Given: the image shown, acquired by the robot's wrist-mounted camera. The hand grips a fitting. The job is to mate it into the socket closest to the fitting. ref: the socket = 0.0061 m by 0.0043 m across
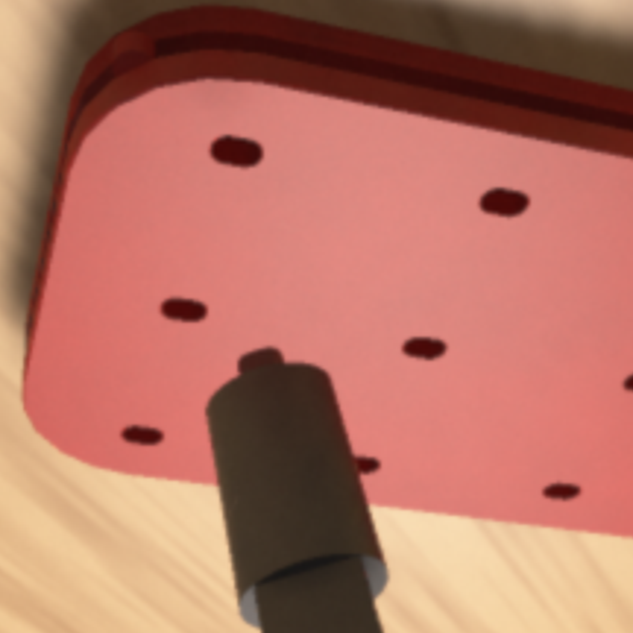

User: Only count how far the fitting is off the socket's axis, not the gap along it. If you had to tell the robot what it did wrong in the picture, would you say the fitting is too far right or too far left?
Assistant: I'd say it's too far right.

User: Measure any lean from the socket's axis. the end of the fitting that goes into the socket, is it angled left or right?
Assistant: left

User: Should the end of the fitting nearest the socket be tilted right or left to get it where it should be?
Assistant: right

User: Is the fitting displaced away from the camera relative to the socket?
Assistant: Yes

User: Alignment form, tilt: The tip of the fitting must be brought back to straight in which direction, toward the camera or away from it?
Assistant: The tip must be brought back 19.6° toward the camera.

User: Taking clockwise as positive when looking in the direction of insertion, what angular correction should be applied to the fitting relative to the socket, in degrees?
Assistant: 28.9°

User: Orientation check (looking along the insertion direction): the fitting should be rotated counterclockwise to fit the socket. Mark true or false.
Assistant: False
